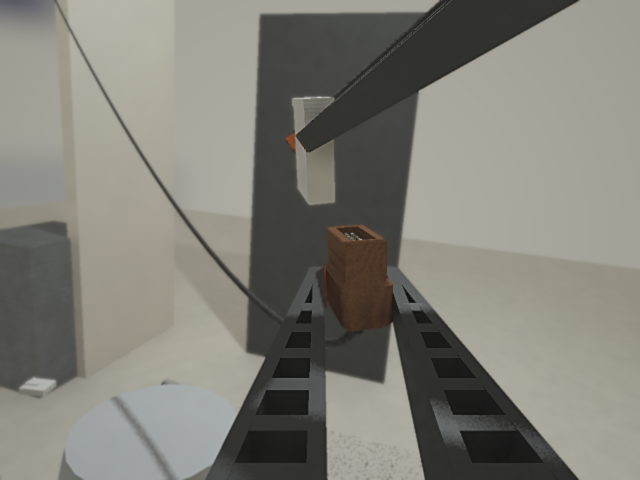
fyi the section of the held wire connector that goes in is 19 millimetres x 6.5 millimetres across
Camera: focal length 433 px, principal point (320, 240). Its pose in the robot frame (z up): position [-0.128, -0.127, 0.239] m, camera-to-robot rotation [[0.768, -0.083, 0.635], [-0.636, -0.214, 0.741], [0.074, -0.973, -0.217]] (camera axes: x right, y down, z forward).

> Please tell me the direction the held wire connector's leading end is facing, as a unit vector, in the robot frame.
[0.15, 0.01, -0.99]

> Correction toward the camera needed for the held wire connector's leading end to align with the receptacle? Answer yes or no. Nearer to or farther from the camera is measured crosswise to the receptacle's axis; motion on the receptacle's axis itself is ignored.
no

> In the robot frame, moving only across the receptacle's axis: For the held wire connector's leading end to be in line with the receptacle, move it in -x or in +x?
+x

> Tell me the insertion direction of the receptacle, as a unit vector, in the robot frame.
[0.09, -0.08, -0.99]

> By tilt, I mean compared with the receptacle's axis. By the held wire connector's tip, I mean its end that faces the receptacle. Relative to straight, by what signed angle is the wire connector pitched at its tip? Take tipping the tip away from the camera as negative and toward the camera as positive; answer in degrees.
-6°

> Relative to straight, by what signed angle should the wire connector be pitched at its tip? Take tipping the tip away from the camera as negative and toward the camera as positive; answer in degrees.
+6°

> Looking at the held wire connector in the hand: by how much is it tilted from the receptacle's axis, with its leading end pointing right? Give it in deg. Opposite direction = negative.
-1

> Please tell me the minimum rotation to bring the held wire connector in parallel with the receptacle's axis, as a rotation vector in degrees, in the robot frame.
[-5, 4, -1]

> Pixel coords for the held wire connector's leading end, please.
(315, 195)

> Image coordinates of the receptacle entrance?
(354, 232)

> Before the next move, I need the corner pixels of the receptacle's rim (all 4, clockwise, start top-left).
(335, 227), (357, 226), (376, 238), (350, 240)

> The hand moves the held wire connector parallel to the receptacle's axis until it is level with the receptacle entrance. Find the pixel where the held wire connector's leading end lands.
(317, 242)
